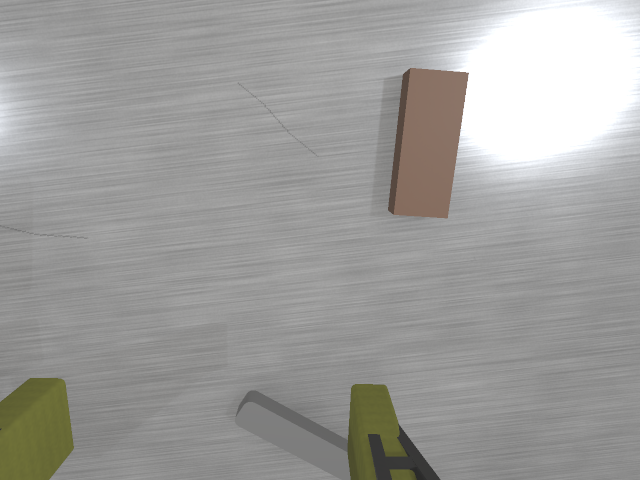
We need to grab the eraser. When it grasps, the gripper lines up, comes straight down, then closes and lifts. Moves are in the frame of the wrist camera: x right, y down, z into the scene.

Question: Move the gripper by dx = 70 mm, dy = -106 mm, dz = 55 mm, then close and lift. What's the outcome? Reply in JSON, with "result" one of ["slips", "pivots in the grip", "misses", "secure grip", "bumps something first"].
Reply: {"result": "secure grip"}

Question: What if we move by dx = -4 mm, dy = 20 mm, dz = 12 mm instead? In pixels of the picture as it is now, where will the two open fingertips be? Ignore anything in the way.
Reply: [86, 468] and [332, 471]

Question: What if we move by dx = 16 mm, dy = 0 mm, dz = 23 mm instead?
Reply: [175, 379] and [397, 384]

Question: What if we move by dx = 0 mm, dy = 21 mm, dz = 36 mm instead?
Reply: [140, 427] and [340, 430]

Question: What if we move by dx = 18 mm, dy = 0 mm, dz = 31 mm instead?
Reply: [190, 368] and [397, 373]

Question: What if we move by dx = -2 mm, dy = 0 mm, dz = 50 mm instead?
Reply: [153, 353] and [334, 357]
